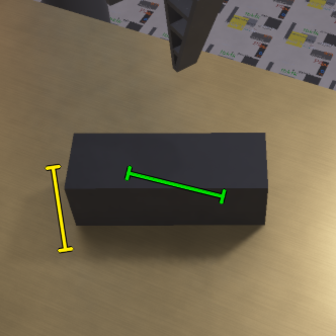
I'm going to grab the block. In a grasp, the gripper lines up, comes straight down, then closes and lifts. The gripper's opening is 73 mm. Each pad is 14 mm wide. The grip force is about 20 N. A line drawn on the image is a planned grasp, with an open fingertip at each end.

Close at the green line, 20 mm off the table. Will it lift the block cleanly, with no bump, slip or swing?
No
